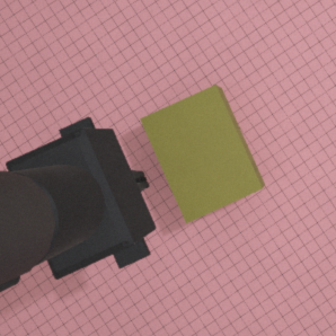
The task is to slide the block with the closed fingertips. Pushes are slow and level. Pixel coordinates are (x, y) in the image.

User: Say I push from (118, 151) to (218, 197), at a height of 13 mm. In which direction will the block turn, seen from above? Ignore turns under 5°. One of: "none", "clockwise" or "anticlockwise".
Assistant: anticlockwise
